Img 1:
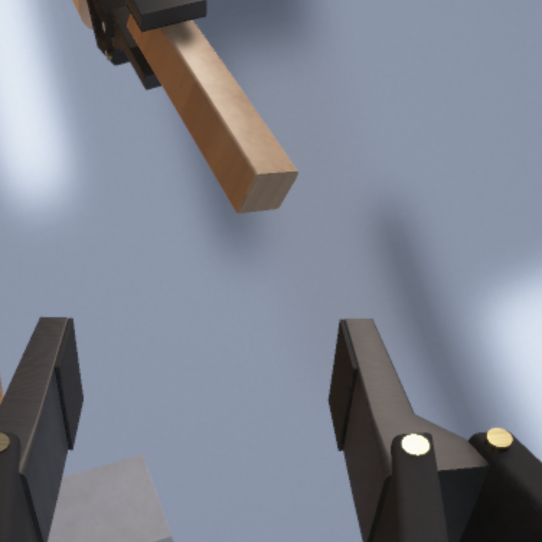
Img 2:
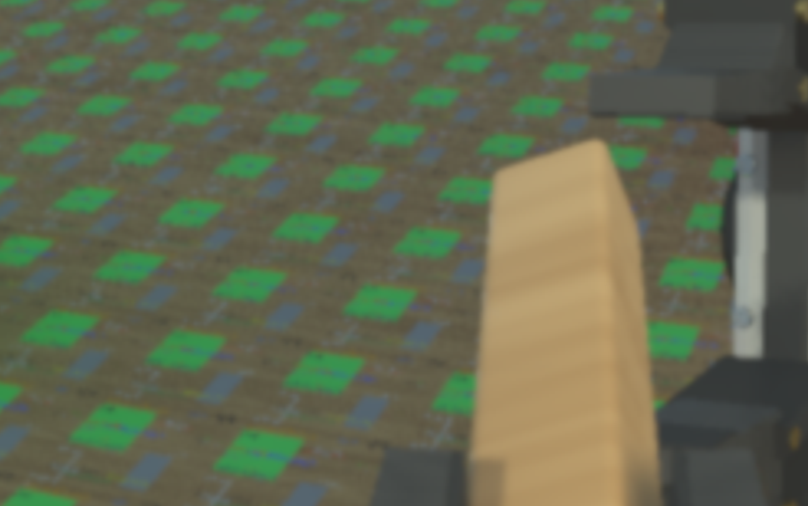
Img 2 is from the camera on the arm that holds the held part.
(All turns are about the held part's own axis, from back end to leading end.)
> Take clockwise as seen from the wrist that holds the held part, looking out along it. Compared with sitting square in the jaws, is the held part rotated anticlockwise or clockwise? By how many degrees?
20 degrees anticlockwise

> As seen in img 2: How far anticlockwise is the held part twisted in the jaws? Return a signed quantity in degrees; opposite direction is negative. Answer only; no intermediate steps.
20
